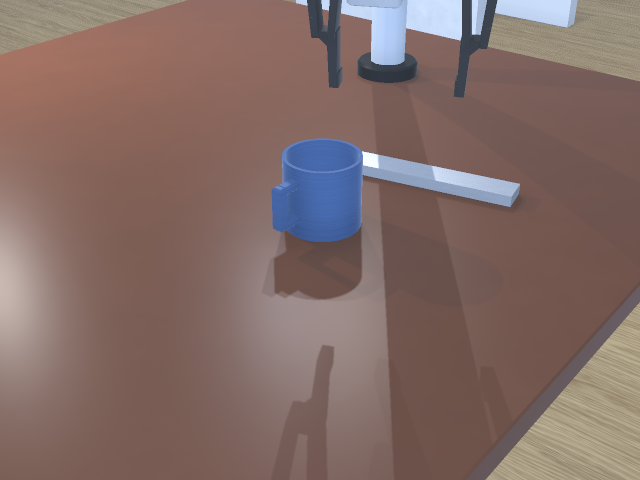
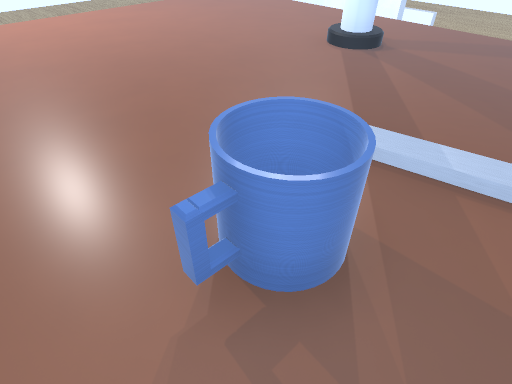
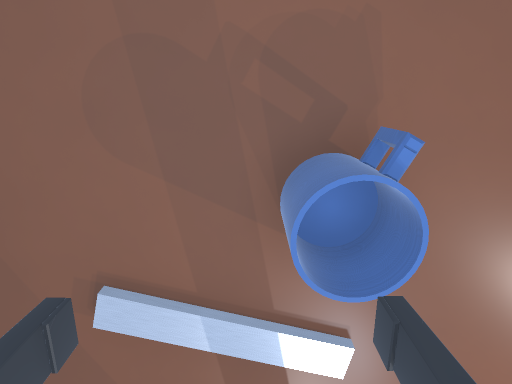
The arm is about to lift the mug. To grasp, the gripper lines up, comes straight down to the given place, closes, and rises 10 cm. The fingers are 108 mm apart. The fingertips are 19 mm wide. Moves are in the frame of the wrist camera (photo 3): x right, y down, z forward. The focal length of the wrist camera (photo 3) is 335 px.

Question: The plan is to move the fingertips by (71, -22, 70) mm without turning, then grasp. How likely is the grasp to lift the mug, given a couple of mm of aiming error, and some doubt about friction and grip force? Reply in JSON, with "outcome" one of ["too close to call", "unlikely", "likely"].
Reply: {"outcome": "unlikely"}

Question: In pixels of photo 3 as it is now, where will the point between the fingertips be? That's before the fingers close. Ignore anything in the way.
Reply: (361, 233)

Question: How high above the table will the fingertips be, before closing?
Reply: 82 mm

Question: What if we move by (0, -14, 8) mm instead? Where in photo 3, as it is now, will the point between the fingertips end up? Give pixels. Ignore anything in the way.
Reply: (227, 274)

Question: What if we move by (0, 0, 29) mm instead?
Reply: (231, 294)

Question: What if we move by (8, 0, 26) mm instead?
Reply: (248, 297)
